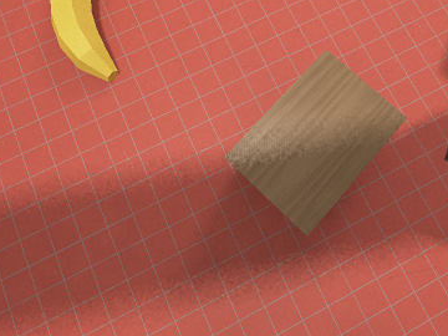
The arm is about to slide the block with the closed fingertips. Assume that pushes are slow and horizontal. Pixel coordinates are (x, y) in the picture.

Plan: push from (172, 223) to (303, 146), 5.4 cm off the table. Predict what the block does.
It slides along with almost no turn.
